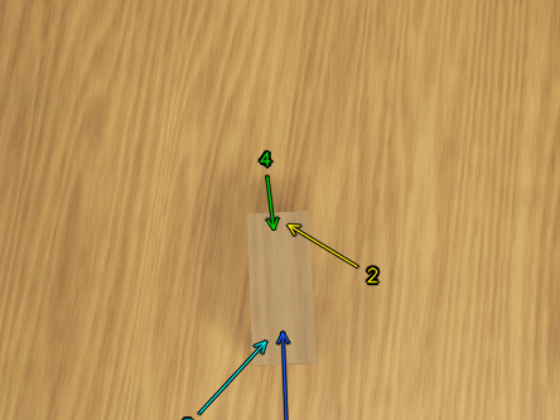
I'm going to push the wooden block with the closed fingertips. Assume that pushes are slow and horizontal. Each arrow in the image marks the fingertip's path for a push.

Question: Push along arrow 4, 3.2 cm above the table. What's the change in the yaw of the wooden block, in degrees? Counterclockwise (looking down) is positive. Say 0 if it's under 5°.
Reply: 0
